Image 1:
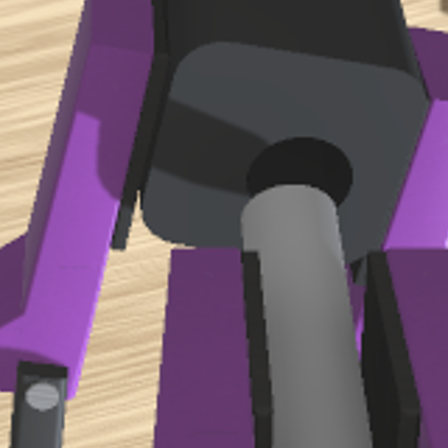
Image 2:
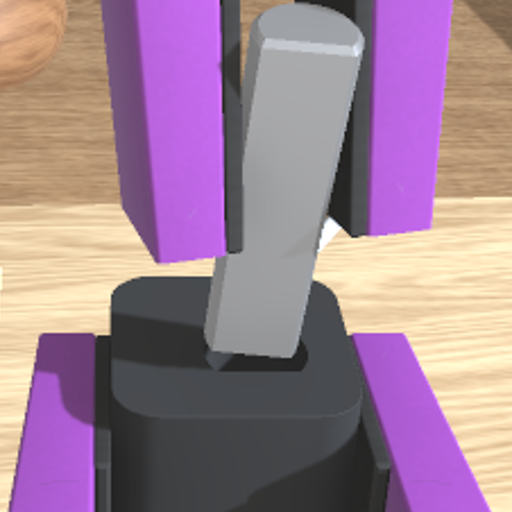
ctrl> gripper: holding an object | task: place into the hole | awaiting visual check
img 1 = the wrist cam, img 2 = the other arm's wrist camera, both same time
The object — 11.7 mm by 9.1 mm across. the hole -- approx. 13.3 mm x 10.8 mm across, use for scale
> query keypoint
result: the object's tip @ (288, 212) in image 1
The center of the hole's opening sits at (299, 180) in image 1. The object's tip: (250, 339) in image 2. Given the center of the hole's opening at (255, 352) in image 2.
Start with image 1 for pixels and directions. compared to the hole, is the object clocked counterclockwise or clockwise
clockwise
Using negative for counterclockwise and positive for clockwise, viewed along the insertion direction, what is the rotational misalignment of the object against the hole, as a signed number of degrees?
+4°
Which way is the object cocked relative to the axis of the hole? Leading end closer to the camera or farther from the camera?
closer
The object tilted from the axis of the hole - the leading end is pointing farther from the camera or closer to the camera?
closer
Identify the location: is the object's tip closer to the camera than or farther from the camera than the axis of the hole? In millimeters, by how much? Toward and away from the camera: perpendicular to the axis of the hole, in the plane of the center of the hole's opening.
farther, 1.8 mm
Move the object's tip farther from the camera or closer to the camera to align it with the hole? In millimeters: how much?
closer, 1.8 mm
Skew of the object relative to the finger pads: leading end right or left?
left
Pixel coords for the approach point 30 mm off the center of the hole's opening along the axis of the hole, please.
(323, 349)
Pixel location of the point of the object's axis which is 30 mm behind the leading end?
(314, 417)
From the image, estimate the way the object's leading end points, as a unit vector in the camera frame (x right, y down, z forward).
[-0.05, -0.73, 0.68]
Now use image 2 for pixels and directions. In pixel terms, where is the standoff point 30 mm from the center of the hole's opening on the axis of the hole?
(272, 141)
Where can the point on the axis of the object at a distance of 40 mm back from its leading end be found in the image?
(301, 66)
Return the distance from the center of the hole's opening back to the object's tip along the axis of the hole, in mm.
3.7 mm
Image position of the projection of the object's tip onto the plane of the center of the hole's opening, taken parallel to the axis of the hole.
(248, 363)
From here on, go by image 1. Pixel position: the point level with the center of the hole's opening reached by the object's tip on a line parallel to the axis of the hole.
(285, 193)
